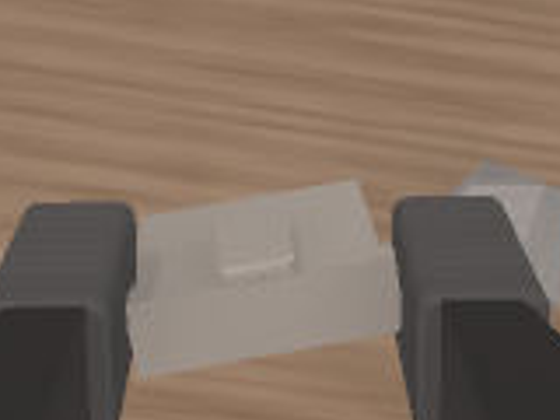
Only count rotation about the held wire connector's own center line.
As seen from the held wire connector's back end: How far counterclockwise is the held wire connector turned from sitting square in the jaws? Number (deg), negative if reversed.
8.0
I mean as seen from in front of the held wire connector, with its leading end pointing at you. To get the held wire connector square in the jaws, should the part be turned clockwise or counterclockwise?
Counterclockwise
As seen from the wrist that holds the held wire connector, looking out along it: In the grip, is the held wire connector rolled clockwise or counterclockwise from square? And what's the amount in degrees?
8.0 deg counterclockwise
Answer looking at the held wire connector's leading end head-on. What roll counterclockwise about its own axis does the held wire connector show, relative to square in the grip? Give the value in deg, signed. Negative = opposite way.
-8.0
